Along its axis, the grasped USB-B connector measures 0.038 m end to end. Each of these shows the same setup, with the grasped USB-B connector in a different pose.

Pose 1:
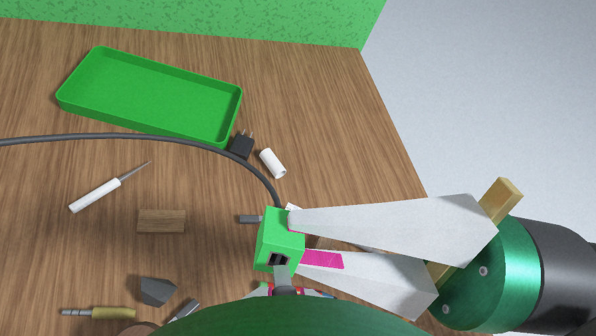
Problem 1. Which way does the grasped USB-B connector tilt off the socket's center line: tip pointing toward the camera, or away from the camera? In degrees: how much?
Toward, 1.8°
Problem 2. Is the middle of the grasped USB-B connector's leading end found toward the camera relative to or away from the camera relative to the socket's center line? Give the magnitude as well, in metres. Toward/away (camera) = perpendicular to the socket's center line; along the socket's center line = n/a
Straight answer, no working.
Away, 0.001 m
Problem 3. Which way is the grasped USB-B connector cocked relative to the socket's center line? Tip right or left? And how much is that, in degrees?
Left, 8.1°
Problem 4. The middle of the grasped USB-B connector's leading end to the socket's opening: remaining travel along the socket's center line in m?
0.004 m

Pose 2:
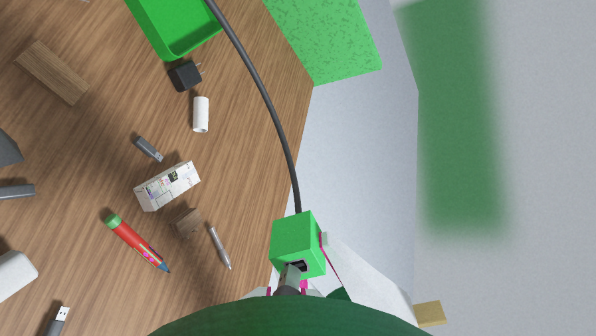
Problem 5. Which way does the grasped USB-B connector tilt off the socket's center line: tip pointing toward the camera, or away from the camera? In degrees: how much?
Toward, 0.8°
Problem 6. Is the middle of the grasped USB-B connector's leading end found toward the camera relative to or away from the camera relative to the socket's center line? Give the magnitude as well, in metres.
Away, 0.002 m
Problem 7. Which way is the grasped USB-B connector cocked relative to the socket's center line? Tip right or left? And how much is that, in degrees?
Right, 6.5°
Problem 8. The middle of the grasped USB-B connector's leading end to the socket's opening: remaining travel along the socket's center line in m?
0.001 m

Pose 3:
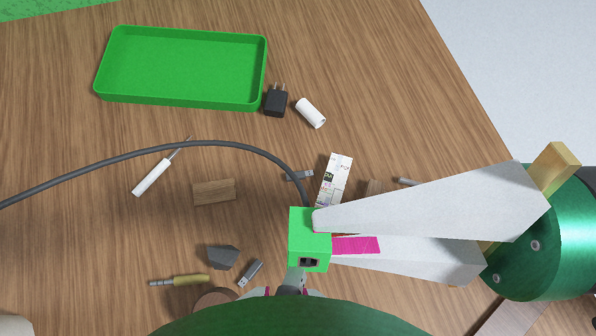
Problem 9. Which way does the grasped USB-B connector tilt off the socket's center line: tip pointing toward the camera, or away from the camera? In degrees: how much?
Away, 15.0°
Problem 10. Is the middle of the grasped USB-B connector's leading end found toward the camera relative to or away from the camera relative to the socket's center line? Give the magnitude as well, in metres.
Toward, 0.001 m
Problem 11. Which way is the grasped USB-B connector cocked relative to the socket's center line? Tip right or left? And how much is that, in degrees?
Right, 15.0°
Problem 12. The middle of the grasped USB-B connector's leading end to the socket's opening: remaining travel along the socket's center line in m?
0.005 m

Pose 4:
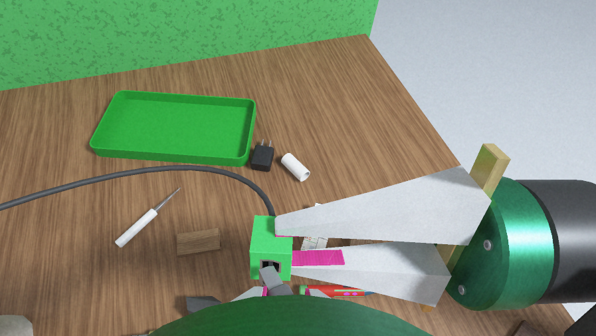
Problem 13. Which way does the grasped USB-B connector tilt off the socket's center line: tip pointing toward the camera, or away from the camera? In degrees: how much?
Toward, 0.4°
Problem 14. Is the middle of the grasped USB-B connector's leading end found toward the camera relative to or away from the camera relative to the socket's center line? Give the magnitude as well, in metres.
Toward, 0.004 m
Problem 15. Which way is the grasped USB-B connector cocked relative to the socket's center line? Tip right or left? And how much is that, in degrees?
Left, 27.5°
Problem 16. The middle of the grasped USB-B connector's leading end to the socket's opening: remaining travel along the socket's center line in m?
0.006 m

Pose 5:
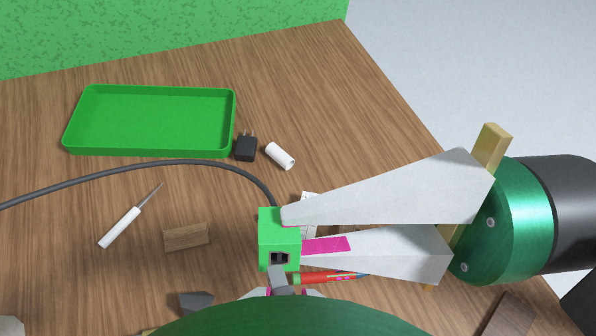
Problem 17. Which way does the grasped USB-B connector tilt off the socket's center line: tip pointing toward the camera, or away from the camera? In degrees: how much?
Toward, 4.9°
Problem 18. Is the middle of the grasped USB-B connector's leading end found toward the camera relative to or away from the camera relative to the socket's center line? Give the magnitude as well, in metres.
0.000 m
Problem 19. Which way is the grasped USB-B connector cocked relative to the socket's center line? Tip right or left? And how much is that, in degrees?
Left, 12.5°
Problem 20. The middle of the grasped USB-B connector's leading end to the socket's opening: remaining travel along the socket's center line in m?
0.006 m

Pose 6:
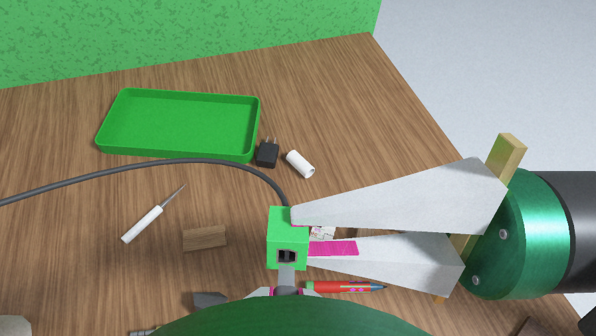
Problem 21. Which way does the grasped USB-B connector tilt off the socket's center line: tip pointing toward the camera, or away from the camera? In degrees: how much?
0.0°
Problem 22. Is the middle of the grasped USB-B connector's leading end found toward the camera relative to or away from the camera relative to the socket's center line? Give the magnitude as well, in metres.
0.000 m
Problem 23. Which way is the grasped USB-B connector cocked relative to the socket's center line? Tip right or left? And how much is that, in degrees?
0.0°
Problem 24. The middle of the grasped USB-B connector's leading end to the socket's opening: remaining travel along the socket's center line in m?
0.008 m

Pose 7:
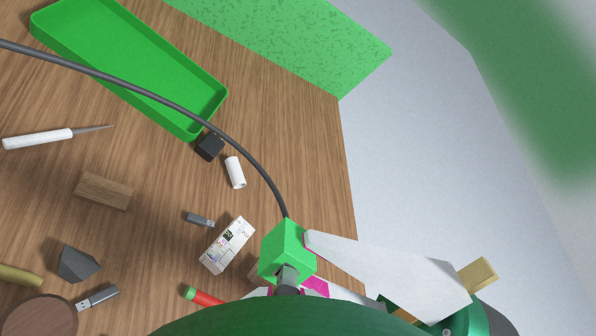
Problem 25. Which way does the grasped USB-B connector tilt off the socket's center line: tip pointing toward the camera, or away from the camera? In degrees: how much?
Away, 1.4°
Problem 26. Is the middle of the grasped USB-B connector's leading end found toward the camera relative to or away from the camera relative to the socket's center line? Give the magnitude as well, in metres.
Toward, 0.002 m
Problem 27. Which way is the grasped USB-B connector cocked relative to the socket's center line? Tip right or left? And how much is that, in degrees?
Right, 1.5°
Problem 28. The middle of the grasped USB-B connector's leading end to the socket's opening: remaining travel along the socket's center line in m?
0.001 m

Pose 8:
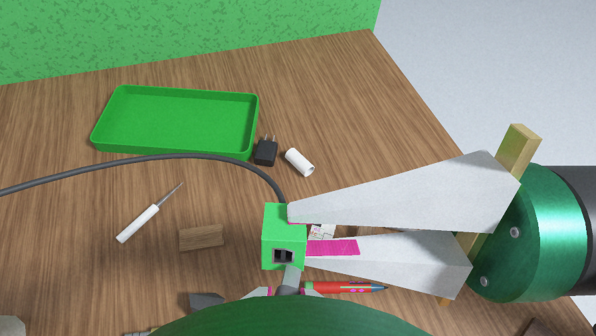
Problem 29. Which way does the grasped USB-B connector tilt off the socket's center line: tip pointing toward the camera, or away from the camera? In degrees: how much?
Away, 0.4°
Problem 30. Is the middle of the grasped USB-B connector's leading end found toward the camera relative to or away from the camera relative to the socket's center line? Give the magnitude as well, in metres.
Away, 0.008 m
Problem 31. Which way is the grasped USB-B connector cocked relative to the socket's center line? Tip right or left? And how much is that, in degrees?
Right, 9.1°
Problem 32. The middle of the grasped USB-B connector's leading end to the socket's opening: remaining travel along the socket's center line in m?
0.002 m
